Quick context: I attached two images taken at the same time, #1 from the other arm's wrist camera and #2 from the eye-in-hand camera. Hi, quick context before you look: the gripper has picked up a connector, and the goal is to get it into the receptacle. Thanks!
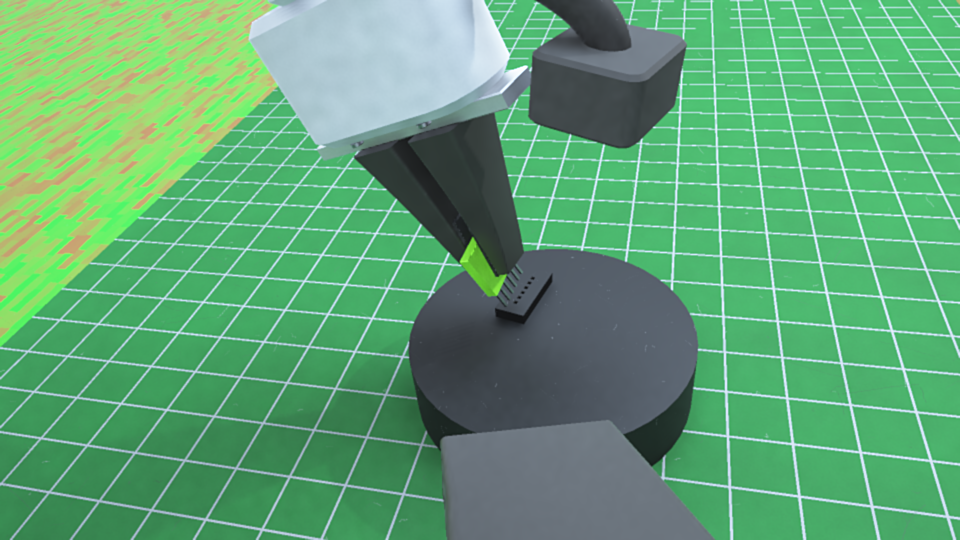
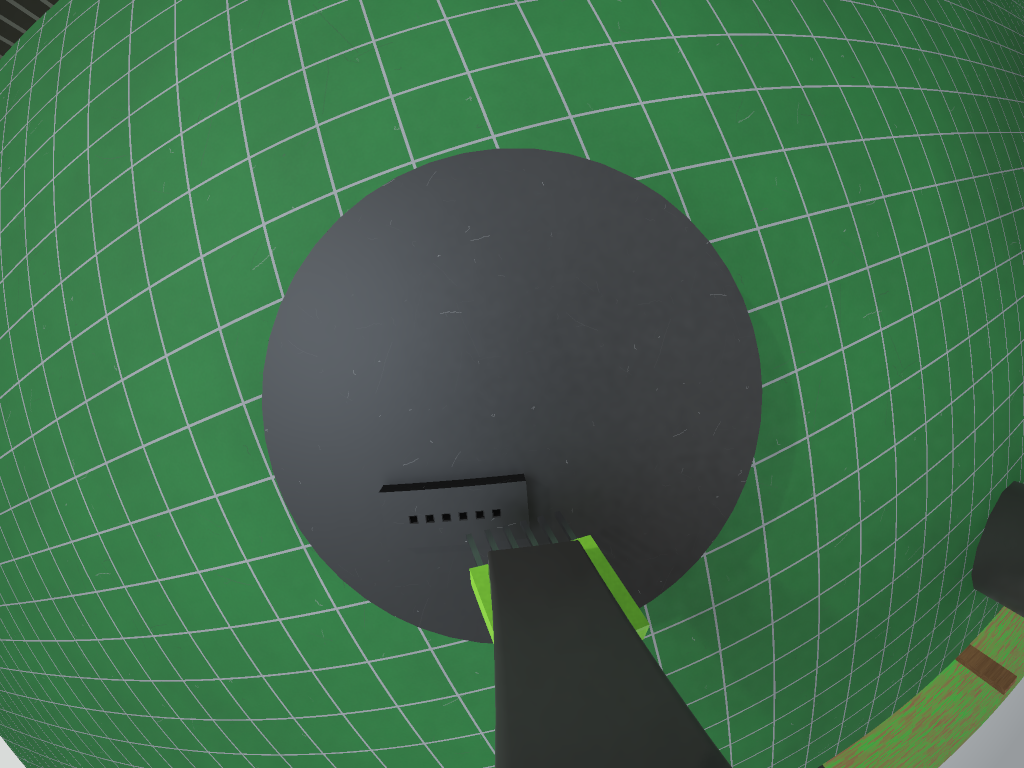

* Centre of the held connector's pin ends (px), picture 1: (514, 289)
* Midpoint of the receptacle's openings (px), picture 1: (524, 289)
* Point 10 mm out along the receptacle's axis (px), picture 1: (523, 271)
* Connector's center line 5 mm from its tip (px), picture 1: (507, 281)
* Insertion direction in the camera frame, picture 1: [0.09, 0.79, 0.61]
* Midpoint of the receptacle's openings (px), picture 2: (454, 517)
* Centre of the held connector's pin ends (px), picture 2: (514, 524)
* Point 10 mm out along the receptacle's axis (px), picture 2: (451, 537)
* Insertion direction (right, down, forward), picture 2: [-0.05, -0.09, 0.99]
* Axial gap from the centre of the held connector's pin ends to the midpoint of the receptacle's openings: 10 mm
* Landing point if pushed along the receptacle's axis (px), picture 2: (510, 506)
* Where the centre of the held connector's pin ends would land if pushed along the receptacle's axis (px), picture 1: (515, 307)
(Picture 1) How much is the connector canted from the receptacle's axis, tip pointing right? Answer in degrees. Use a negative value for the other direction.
27
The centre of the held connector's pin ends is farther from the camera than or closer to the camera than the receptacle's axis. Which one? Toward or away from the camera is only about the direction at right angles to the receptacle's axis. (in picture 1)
Closer
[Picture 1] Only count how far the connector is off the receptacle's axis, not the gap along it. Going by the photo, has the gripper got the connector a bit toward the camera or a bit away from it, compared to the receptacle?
A bit toward the camera, 11 mm.
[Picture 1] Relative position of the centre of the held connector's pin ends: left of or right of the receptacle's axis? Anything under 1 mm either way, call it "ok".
Left
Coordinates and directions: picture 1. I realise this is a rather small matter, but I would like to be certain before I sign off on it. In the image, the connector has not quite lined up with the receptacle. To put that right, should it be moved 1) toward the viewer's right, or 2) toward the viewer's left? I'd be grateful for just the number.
1
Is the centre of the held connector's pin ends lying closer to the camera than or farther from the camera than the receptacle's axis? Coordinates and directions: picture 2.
Closer
